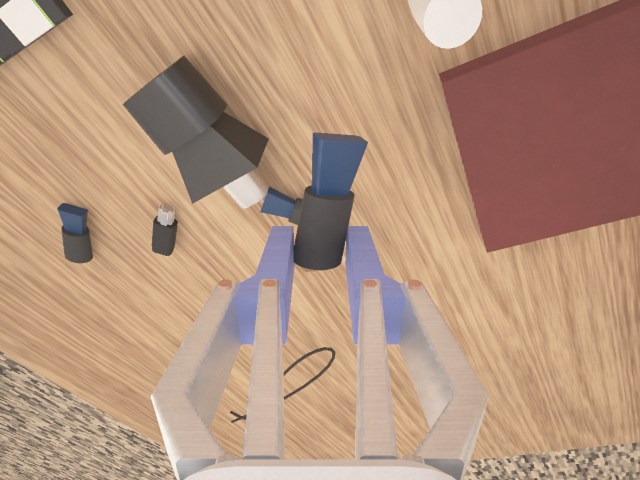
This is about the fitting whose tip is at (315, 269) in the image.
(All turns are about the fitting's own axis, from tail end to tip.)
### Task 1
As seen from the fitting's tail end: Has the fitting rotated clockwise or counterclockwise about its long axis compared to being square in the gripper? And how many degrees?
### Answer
Counterclockwise, 21°
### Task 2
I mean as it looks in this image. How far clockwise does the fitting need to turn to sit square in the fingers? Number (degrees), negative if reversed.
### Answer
21
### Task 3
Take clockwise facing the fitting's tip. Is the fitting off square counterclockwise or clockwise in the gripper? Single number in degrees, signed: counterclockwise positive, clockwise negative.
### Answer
-21
